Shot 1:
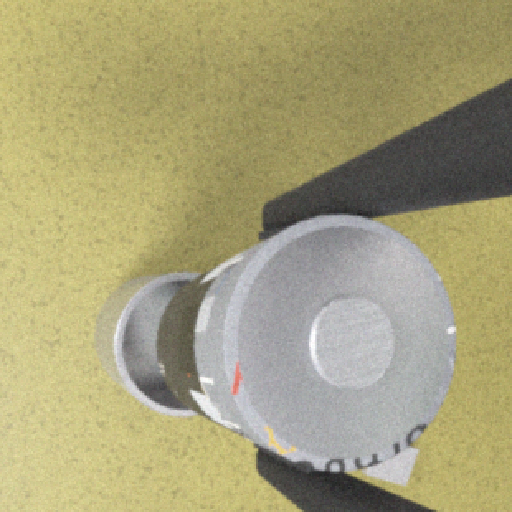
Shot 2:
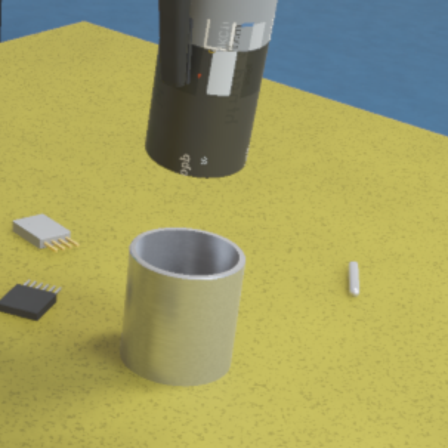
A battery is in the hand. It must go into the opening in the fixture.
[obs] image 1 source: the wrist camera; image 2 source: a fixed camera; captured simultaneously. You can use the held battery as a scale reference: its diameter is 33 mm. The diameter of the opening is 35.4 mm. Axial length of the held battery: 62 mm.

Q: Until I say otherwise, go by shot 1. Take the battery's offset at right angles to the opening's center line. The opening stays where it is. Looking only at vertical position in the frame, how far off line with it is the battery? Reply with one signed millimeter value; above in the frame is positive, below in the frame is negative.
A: +3 mm
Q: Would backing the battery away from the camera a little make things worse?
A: No
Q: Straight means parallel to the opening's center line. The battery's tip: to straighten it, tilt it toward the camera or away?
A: Toward, by 6°.
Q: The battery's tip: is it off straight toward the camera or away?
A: Away, by 6°.
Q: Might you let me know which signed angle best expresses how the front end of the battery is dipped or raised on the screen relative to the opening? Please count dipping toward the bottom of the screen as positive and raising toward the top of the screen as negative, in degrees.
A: +3°
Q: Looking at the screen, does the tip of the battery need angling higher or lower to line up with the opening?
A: Higher
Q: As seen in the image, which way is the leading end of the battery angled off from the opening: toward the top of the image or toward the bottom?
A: bottom
